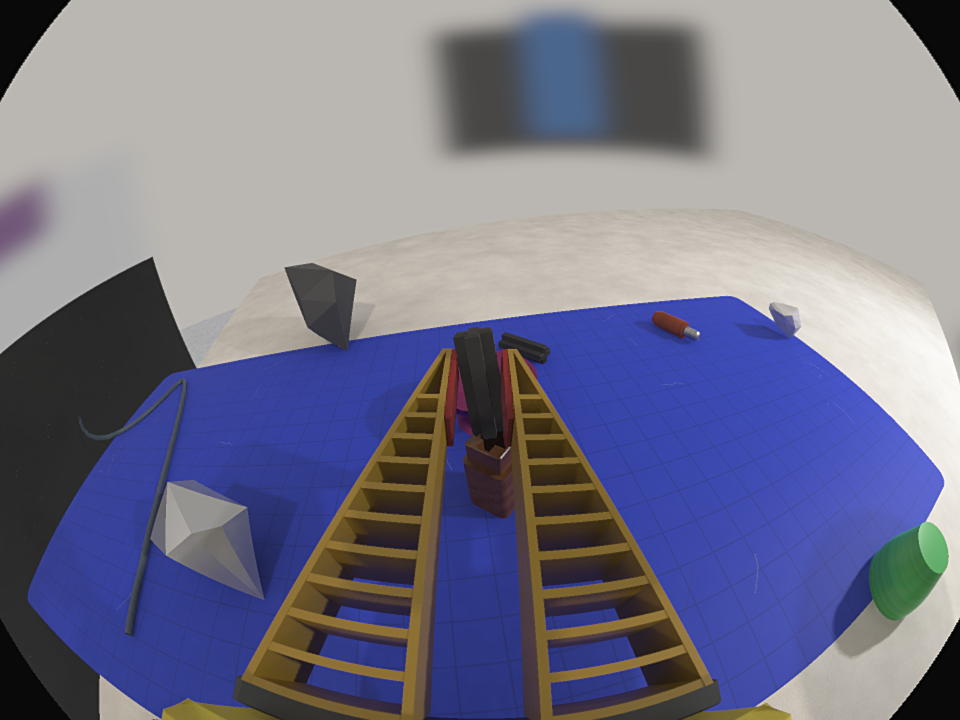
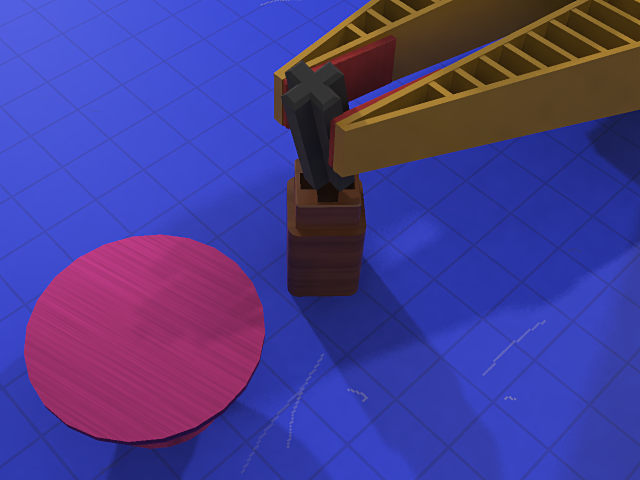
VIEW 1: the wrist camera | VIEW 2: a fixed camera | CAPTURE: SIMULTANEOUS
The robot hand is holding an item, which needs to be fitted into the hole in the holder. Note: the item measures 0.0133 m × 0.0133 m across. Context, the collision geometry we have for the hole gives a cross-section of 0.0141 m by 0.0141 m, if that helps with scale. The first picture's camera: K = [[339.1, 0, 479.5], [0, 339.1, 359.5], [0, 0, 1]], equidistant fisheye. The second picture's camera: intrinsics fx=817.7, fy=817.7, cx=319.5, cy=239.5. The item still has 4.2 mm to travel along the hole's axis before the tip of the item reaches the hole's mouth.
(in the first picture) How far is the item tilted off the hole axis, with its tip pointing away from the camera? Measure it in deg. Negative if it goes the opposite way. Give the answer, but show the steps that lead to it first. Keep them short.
Tip at [491, 431]
30 mm back along its center line: [476, 355]
If it were straight, that would be at [484, 364]
The difference has a component of 12.4 px away from the camera
At about 1.57 px/mm, that's 12.4 / 1.57 = 7.9 mm
Its upper end leans asin(7.9 / 30) = 15° that way, so its tip points toward the camera
Answer: -15
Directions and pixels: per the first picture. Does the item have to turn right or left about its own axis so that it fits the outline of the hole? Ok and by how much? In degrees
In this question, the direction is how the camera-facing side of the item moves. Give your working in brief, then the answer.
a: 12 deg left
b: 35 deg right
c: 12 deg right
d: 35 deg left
Across its tip, its midline runs from [476, 433] to [506, 429]
Matched to the hole, that would run from [479, 428] to [503, 433]
So it's rolled about 35° right
Answer: d
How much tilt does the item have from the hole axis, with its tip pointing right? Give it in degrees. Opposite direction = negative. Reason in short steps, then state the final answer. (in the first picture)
Tip at [491, 431]
30 mm back along its center line: [476, 355]
If it were straight, that would be at [484, 364]
The difference has a component of 6.5 px left
At about 2.99 px/mm, that's 6.5 / 2.99 = 2.2 mm
Its upper end leans asin(2.2 / 30) = 4° that way, so its tip points right
Answer: 4
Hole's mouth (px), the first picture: [493, 437]
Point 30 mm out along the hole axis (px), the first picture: [487, 373]
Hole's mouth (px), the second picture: [327, 181]
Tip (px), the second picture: [331, 170]
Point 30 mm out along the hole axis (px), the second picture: [333, 95]
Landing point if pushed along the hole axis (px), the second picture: [330, 181]
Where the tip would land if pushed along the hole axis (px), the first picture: [491, 438]
